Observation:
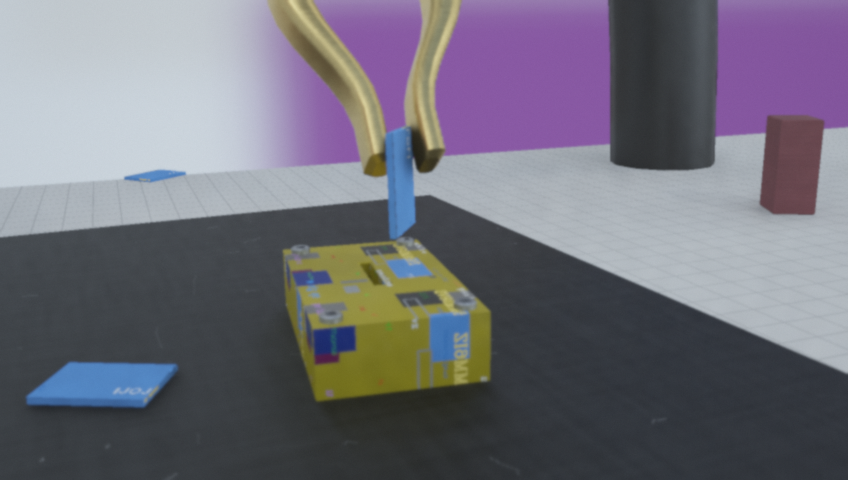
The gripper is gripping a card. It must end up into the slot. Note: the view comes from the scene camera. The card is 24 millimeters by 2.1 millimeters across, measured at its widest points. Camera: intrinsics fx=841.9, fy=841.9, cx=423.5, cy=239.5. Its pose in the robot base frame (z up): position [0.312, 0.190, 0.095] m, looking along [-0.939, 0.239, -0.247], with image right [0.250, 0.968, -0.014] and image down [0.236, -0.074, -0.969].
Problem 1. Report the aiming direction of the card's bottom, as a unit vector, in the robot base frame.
[0.03, 0.01, -1.00]
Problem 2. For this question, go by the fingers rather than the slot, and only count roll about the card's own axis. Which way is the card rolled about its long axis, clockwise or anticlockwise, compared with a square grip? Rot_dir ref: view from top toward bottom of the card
clockwise
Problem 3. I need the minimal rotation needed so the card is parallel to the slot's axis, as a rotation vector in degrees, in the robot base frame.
[-1, 1, 0]
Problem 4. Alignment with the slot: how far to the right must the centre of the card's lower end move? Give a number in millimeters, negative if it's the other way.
-10.1
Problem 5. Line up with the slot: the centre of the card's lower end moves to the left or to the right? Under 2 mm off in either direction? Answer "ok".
left
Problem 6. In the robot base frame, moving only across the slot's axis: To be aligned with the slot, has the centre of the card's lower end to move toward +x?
yes
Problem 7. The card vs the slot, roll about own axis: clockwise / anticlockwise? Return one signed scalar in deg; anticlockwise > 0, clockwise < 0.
-27
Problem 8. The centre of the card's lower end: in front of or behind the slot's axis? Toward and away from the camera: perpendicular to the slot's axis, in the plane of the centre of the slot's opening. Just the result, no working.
behind
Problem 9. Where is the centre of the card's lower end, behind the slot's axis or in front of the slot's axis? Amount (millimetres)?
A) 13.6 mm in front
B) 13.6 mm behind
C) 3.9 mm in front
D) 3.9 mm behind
D
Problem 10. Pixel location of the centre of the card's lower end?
(403, 230)
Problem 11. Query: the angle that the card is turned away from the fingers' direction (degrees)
34
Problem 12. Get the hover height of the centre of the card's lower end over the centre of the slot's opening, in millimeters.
12.5
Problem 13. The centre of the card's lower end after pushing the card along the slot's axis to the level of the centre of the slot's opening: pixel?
(403, 268)
